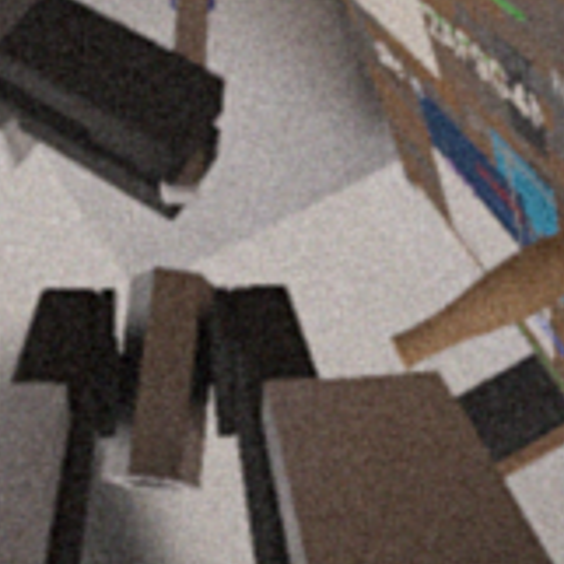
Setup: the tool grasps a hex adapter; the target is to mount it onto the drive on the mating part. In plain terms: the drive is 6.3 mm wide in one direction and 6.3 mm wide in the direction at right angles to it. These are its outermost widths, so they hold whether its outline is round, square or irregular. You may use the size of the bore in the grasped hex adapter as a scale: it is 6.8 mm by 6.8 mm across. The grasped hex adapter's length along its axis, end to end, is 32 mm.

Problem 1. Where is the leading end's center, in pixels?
(175, 283)
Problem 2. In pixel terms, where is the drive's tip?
(180, 198)
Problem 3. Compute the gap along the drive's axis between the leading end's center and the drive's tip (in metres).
0.0161 m
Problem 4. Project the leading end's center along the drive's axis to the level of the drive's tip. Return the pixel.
(181, 189)
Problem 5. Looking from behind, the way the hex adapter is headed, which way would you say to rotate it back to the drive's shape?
Clockwise.
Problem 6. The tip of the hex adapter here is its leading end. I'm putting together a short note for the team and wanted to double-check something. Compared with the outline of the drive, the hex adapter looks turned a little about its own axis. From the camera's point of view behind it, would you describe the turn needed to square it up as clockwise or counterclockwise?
Clockwise
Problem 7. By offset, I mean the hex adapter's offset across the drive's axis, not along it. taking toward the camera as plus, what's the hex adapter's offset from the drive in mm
+3.8 mm
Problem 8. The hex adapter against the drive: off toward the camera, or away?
toward the camera
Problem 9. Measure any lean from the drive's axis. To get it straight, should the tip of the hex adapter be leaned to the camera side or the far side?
Lean it 5° to the camera side.
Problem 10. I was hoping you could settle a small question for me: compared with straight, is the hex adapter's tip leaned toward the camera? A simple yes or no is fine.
No
